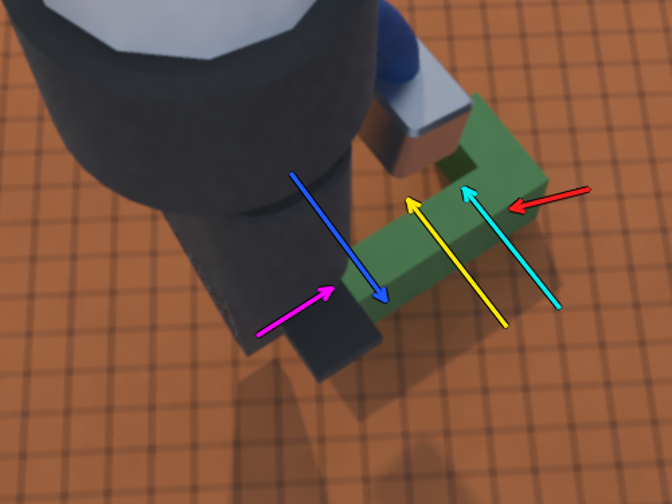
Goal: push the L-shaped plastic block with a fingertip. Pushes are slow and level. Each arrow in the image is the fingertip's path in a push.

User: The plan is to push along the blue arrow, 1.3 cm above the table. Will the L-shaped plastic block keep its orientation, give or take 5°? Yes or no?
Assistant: No
